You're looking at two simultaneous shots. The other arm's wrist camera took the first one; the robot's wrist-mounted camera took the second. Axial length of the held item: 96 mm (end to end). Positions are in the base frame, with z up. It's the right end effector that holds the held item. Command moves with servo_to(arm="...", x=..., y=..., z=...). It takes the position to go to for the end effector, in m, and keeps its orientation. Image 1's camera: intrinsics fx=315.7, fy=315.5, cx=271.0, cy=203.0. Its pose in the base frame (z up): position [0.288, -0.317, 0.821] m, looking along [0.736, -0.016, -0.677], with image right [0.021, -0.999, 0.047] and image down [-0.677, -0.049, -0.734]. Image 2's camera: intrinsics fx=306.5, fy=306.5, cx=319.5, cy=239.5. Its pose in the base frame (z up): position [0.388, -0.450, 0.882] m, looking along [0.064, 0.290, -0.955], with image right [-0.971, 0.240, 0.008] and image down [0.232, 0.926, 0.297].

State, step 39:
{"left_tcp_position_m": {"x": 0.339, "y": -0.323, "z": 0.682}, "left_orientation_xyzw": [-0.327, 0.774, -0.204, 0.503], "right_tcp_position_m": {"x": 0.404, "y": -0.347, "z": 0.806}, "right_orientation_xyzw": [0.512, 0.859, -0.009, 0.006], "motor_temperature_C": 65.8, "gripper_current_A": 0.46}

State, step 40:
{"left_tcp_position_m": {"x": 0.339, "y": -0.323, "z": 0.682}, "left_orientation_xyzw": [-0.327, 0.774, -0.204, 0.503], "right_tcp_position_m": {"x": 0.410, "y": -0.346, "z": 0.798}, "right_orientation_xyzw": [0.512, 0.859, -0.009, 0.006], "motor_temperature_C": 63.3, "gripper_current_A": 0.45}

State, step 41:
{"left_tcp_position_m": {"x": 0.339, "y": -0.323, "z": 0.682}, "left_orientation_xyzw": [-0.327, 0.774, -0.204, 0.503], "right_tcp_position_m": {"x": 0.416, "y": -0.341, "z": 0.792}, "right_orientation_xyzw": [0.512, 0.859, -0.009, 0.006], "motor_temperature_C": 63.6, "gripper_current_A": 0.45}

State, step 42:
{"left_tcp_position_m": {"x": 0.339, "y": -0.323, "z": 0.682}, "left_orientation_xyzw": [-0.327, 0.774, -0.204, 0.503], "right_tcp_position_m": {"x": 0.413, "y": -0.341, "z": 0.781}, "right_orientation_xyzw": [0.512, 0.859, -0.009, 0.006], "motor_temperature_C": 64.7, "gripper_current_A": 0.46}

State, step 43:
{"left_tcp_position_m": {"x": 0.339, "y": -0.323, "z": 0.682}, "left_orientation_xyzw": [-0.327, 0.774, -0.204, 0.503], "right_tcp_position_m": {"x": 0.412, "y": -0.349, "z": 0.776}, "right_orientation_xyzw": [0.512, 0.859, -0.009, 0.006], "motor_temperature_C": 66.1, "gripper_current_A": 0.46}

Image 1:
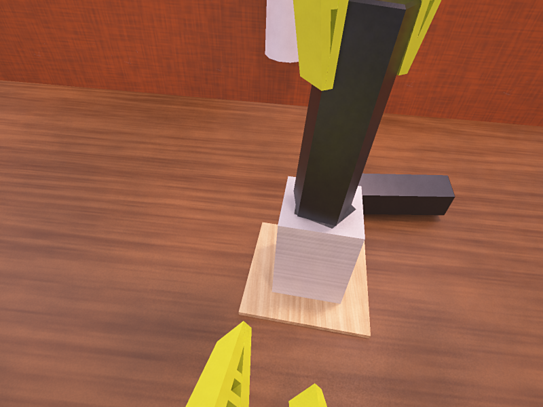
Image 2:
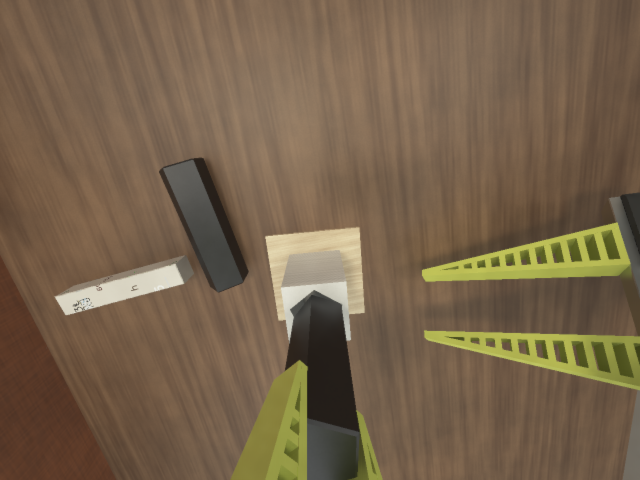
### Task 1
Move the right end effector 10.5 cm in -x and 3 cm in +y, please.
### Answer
servo_to(arm="right", x=0.307, y=-0.319, z=0.776)

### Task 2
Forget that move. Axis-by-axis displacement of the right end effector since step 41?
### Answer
{"x": -0.004, "y": -0.008, "z": -0.016}

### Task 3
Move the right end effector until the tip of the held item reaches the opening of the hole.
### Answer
servo_to(arm="right", x=0.414, y=-0.351, z=0.775)
